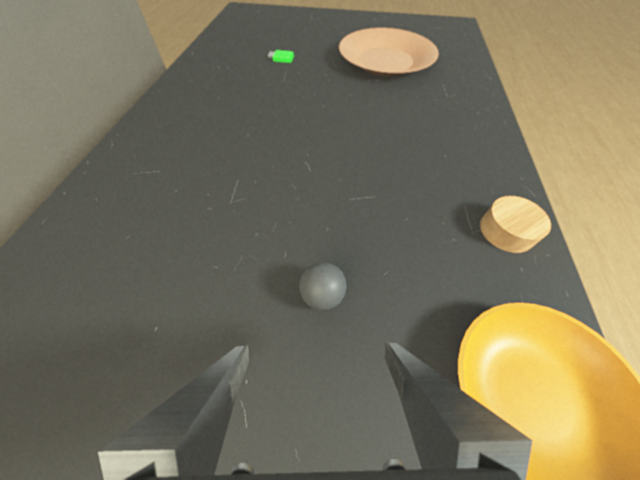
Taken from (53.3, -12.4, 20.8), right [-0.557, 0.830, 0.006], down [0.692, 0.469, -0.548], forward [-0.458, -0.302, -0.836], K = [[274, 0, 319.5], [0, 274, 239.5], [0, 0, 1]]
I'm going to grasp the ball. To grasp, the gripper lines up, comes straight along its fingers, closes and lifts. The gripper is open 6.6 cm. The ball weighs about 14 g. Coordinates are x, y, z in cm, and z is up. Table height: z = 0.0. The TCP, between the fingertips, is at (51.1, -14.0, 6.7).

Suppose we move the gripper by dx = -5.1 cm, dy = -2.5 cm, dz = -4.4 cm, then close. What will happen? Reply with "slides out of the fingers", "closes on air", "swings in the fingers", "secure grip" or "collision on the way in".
secure grip
